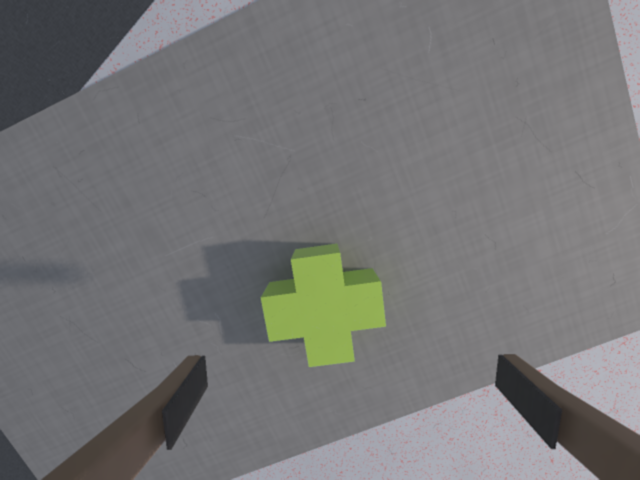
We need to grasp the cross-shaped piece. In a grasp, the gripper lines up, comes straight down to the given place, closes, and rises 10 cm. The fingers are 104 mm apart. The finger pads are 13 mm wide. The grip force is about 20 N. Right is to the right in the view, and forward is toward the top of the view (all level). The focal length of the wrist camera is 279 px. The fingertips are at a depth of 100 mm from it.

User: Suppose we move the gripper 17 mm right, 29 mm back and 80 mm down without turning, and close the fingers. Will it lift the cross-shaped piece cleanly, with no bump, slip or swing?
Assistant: No.

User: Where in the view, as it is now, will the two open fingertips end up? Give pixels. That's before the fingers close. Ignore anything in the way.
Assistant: (284, 332) and (442, 331)

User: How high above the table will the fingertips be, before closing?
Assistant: 21 mm
